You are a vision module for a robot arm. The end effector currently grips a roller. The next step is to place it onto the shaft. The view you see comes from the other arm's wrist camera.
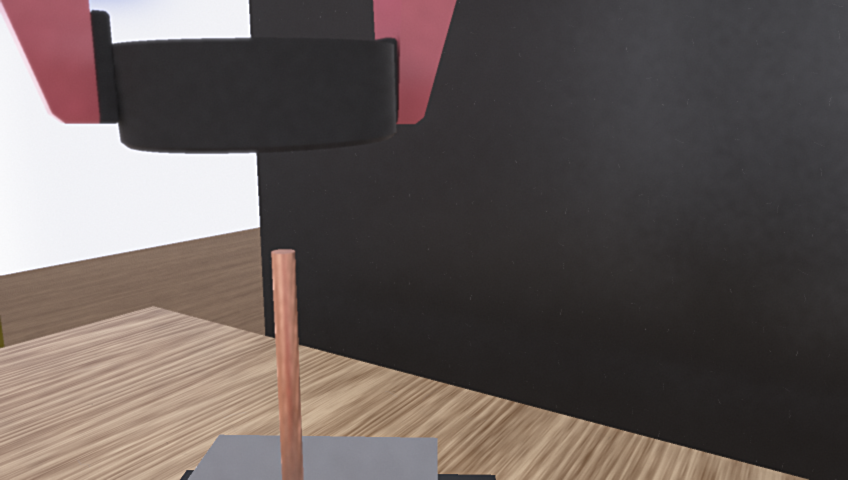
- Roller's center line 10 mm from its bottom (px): [260, 75]
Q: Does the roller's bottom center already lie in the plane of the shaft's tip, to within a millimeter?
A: No
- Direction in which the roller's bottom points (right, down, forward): [0.02, 0.97, 0.26]
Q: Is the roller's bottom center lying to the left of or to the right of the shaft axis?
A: Left
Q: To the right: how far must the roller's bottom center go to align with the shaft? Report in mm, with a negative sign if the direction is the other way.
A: +2
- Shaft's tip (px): [283, 251]
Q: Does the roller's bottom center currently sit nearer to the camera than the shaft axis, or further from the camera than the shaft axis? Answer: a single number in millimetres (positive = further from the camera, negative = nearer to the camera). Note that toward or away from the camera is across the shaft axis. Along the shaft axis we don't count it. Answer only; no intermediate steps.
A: -4
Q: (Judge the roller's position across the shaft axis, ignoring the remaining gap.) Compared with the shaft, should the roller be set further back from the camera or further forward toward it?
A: Further back
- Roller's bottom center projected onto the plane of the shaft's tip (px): [271, 257]
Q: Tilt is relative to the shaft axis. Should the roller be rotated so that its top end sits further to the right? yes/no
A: yes
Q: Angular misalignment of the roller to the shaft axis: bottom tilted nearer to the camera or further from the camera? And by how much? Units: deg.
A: Further, 3.2°
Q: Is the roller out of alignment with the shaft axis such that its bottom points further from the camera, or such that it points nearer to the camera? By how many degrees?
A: Further, 3.2°
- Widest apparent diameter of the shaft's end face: 23 px
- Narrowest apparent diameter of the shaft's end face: 5 px
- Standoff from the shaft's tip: 20 mm
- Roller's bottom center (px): [266, 139]
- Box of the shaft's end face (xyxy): [271, 249, 294, 254]
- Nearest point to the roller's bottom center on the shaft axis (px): [278, 138]
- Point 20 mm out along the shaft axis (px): [278, 137]
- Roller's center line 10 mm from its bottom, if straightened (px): [263, 75]
